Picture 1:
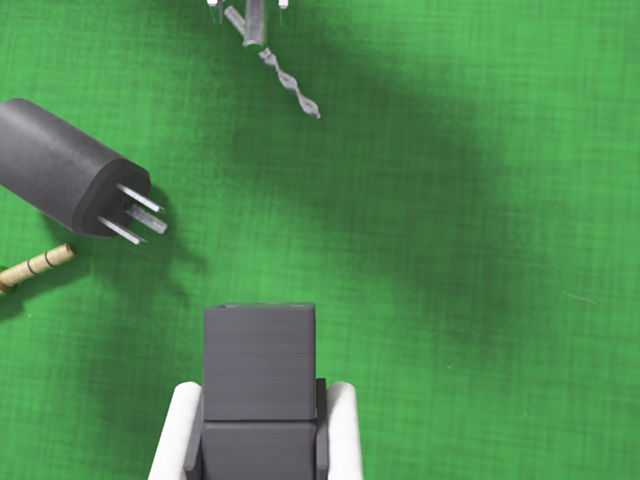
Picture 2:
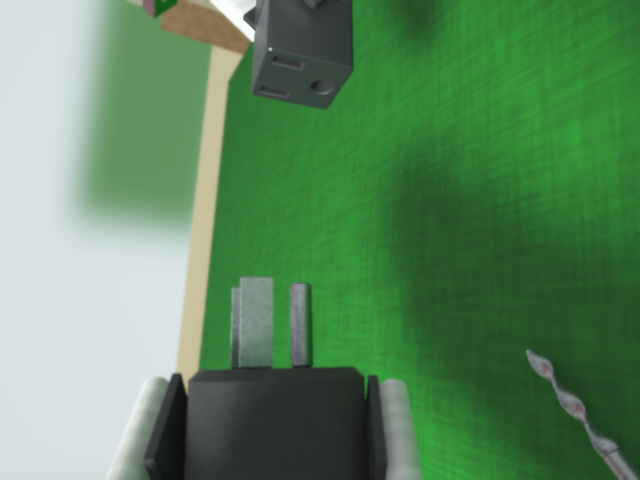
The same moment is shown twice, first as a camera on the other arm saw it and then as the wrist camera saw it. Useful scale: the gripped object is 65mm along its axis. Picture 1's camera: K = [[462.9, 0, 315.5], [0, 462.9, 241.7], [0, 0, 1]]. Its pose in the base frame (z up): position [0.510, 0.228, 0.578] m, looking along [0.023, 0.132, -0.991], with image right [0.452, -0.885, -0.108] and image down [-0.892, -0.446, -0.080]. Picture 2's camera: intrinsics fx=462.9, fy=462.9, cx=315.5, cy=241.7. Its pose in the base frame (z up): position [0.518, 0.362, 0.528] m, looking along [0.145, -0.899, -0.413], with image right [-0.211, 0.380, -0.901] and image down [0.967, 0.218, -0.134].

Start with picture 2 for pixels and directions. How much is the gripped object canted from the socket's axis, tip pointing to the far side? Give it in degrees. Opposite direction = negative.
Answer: -1

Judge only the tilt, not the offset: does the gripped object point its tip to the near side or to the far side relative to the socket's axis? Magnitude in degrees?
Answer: 1° to the near side

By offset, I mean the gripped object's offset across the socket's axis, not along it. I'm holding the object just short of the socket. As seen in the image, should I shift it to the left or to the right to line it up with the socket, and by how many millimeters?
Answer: To the right, 4.7 mm

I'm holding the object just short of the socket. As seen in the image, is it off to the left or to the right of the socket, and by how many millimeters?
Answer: To the left, 4.7 mm

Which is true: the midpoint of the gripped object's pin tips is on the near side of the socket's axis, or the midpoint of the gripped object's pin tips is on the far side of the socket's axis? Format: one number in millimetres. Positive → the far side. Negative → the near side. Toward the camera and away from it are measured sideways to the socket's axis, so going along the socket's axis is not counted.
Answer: -3.6

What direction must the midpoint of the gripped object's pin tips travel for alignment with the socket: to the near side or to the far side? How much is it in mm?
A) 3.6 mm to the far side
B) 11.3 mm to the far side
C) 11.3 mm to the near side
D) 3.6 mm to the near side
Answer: A
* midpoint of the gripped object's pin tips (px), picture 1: (252, 32)
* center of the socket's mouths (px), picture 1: (265, 304)
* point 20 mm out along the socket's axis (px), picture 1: (265, 204)
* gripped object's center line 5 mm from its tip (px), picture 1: (252, 8)
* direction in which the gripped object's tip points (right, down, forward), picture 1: [-0.01, 0.99, -0.12]
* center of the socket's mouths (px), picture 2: (300, 82)
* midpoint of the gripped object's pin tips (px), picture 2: (274, 282)
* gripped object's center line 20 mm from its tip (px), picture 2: (274, 378)
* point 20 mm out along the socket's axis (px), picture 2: (298, 152)
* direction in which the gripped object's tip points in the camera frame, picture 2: [-0.02, -0.97, 0.26]
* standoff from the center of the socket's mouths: 53.4 mm
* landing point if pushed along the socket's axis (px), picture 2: (281, 73)
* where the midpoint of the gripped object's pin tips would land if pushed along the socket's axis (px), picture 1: (250, 306)

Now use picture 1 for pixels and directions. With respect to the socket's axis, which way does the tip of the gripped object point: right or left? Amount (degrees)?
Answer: 1° left
